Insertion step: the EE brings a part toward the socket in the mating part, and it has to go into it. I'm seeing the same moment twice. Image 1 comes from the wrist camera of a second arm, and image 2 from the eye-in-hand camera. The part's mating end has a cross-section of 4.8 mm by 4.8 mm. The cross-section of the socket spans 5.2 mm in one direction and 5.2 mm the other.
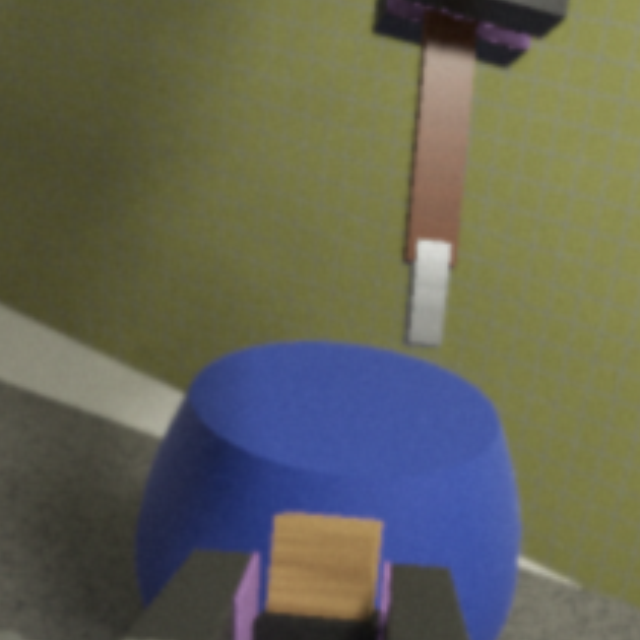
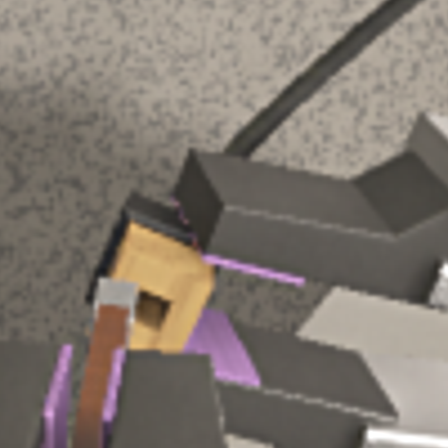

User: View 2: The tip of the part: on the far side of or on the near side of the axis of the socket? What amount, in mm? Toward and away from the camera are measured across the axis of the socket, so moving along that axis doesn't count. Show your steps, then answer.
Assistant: View 2: tip at [116, 297], socket at [149, 310]
View 1: tip at [421, 345], socket at [331, 518]
Let g be the gap along the axis, d the offset away from view 2's camera, and s the offset to the right in view 2
s ≈ -4.6 mm
In view 2 it looks -0.9 mm out along the axis: 0.37 g + 0.93 d + 0.03 s = -0.9
In view 1 it looks 26.7 mm out along the axis: 1.0 g - 0.05 s = 26.7
Solving: g = 26.5 mm, d = -11.4 mm
Answer: near side, 11.4 mm
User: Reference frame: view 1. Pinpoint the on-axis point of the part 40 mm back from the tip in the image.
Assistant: [445, 75]
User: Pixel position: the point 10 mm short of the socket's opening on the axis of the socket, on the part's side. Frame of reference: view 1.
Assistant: [337, 448]
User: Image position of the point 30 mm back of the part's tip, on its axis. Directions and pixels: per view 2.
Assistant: [99, 400]
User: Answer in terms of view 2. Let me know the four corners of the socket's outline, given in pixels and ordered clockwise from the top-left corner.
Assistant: [139, 287], [173, 301], [158, 332], [125, 318]
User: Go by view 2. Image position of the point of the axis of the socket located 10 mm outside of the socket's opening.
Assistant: [144, 337]
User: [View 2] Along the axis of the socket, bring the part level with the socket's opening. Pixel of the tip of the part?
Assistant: [132, 229]
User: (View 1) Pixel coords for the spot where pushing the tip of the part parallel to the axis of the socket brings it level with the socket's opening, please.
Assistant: [405, 523]
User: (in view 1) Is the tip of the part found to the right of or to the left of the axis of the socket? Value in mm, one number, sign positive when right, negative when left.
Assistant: 10.8
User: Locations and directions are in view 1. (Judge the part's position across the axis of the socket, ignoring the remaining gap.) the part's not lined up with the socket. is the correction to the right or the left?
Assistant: to the left
